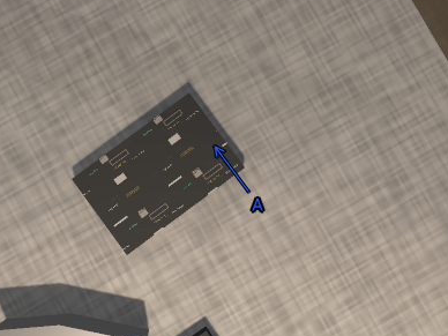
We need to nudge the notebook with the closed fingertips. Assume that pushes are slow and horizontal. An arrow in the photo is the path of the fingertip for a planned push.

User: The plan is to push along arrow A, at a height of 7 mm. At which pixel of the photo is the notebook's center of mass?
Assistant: (158, 173)

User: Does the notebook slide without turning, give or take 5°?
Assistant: No.
